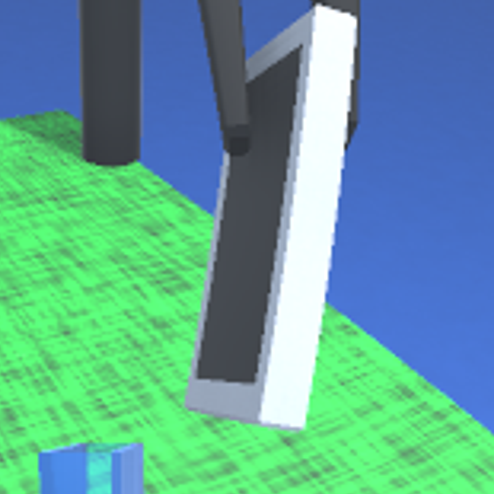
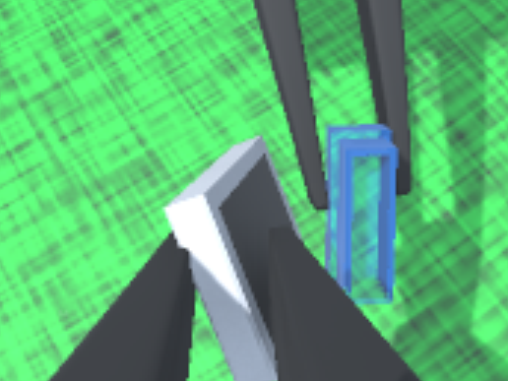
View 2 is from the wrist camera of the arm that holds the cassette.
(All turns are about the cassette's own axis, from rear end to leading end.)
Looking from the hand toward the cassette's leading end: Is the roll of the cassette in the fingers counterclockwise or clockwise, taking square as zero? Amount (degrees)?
counterclockwise, 21°

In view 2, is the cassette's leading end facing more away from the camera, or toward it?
away

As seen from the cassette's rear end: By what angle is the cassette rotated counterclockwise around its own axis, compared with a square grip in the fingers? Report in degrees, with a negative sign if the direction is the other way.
21
